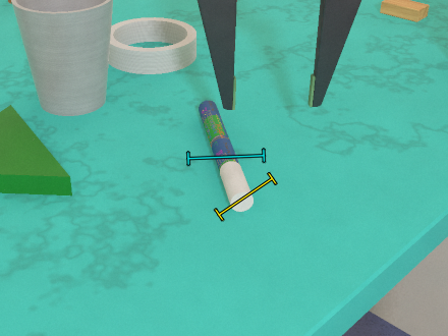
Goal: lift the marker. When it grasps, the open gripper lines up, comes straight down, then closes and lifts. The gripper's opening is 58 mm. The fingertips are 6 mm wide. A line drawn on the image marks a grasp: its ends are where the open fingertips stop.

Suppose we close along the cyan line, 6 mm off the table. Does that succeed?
Yes.
